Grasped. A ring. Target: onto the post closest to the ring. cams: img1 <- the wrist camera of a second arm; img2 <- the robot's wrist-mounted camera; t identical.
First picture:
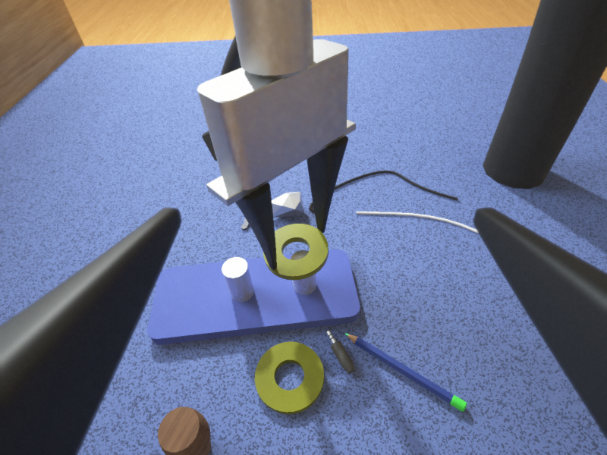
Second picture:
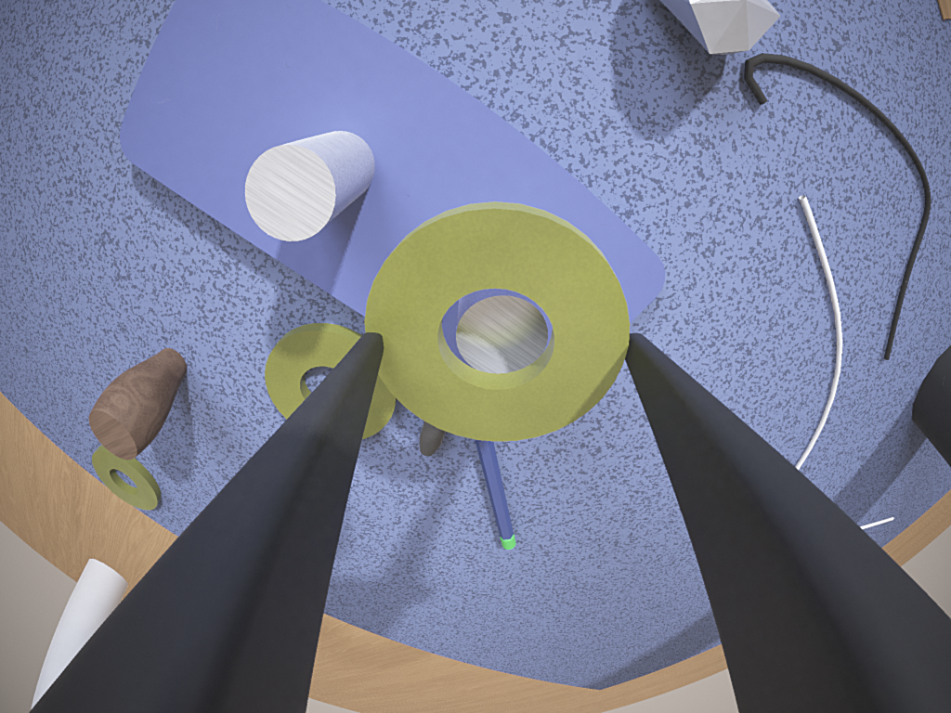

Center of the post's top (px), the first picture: (302, 259)
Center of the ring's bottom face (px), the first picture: (296, 252)
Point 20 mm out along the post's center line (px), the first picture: (301, 245)
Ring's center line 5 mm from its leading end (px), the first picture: (295, 249)
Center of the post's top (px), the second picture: (502, 337)
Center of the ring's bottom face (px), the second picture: (497, 327)
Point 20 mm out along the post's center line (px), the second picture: (506, 385)
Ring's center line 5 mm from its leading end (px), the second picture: (496, 338)
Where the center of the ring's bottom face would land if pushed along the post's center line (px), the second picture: (496, 314)
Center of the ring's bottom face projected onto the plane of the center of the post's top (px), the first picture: (296, 257)
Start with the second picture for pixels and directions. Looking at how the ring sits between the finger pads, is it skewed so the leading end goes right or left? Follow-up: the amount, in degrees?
5° right
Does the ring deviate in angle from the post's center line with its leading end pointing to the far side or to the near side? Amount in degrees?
1° to the far side
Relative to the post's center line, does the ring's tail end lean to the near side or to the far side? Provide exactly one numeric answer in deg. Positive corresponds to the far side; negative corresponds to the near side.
-1
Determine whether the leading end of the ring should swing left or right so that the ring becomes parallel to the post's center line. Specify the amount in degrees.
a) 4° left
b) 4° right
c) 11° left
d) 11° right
a
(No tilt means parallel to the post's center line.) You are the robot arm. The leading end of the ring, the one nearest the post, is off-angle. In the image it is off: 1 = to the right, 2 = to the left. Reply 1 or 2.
1
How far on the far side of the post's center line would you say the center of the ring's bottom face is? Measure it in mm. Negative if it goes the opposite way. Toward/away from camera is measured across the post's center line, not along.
-6
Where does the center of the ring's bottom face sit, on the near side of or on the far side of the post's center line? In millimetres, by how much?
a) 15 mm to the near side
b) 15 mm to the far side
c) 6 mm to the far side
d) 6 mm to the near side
d
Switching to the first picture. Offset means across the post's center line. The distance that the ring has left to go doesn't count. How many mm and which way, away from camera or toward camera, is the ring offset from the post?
4 mm away from the camera.
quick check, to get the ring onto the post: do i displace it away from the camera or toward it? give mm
toward the camera, 4 mm
